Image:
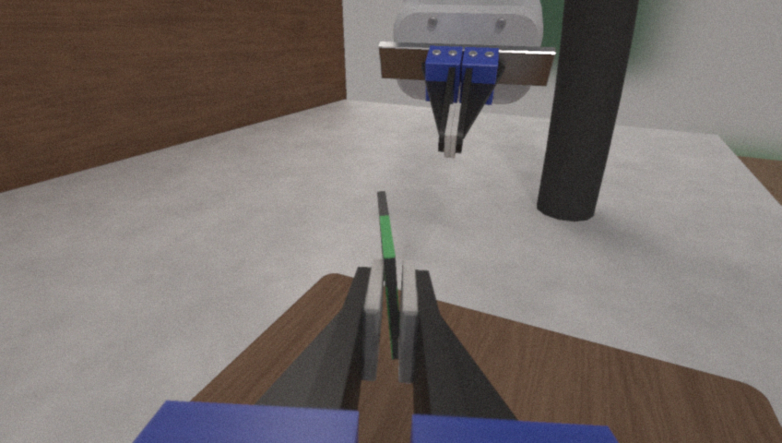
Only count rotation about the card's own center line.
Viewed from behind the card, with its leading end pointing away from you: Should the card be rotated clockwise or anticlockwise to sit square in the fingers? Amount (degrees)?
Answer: clockwise, 6 degrees
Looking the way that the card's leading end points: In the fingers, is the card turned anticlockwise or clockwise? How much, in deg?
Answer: anticlockwise, 6 degrees
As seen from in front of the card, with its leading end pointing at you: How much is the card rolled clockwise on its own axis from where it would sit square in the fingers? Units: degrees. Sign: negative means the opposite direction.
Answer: 6
